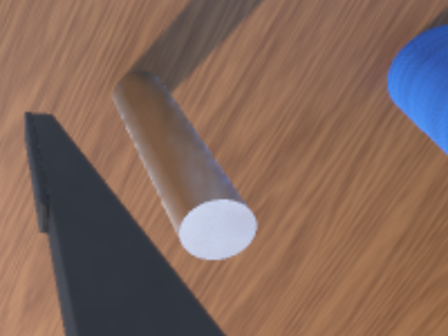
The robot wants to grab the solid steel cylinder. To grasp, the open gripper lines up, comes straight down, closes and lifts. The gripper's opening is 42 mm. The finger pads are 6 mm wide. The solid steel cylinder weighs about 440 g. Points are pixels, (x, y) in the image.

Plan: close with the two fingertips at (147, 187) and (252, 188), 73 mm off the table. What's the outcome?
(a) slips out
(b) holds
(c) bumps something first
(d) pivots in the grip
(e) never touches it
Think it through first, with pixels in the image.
Way in: clear.
The fingers overlap it by 23 mm from their tips.
Width at the pads: 27 mm
Once gripped, the pads press on it head-on.
Weight: about 440 g
Center of mass: (170, 149), 0 mm horizontally from the middle of where it's gripped
The pads can hold that.
Answer: b
